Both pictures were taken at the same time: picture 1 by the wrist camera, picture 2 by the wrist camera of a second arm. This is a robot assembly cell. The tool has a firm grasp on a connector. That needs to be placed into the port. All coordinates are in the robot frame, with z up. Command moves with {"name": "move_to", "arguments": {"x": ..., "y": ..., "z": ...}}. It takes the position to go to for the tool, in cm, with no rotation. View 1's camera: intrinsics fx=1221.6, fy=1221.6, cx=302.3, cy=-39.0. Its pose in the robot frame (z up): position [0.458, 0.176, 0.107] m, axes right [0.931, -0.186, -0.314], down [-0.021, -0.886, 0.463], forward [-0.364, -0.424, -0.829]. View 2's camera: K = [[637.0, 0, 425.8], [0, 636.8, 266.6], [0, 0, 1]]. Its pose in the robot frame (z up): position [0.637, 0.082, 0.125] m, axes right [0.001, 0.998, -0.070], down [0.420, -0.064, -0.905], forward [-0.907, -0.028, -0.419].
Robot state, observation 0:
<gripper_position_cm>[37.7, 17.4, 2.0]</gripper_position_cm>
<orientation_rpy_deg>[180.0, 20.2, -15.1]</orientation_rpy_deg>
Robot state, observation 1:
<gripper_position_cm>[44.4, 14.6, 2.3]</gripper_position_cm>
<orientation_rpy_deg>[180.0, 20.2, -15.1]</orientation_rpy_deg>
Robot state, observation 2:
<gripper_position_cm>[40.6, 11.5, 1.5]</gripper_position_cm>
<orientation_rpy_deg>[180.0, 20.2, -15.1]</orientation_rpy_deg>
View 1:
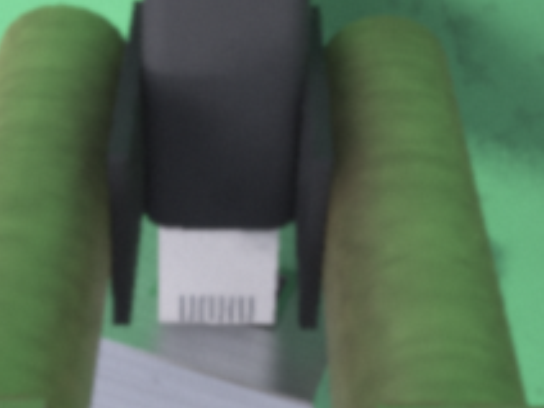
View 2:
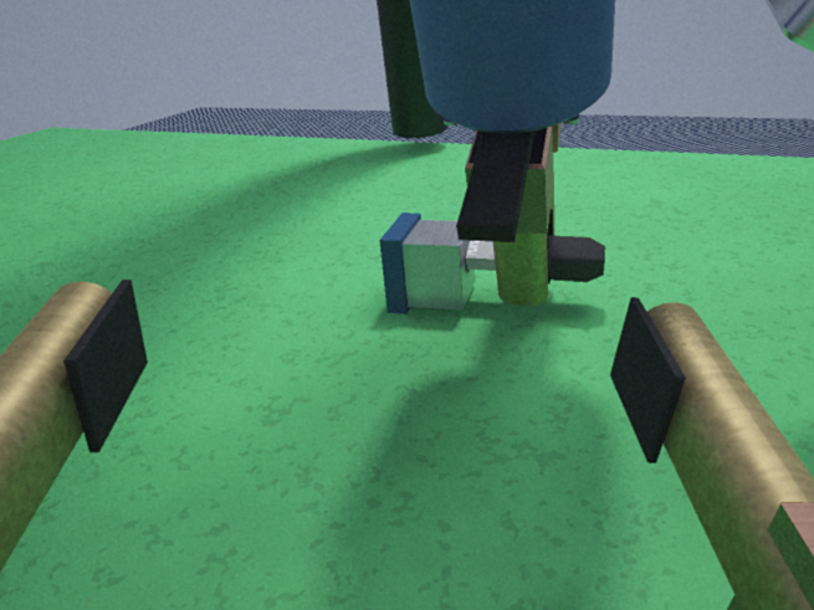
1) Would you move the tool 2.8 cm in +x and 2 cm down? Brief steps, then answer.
Now at [40.6, 11.5, 1.5]
Move by [2.8, 0.0, -2.0]
x: 40.6 + 2.8 = 43.4
y: 11.5 + 0.0 = 11.5
z: 1.5 - 2.0 = -0.5
=> {"name": "move_to", "arguments": {"x": 43.4, "y": 11.5, "z": -0.5}}
